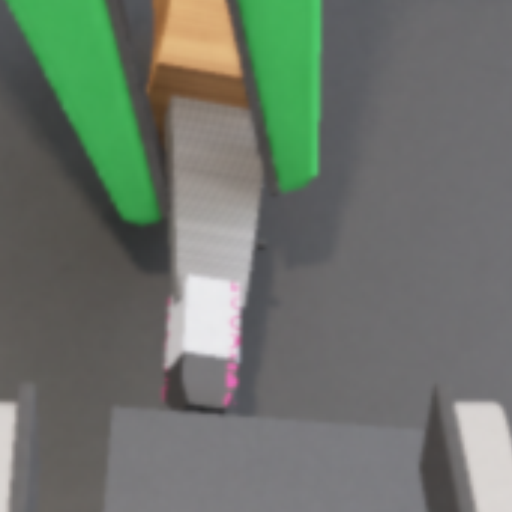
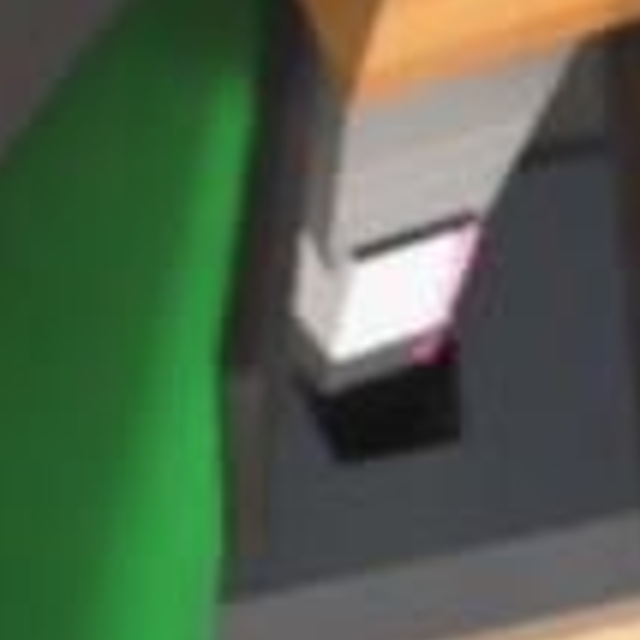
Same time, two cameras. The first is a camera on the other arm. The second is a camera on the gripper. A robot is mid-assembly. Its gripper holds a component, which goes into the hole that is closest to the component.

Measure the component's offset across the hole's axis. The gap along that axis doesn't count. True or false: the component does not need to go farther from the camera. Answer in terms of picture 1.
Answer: True
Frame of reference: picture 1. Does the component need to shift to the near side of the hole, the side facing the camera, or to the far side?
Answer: near
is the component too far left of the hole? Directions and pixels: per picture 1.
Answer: yes
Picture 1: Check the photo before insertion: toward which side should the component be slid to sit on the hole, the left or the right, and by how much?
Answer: The right, 3 mm
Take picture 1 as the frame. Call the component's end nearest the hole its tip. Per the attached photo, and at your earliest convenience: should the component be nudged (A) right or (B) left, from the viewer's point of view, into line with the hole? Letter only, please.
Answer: A
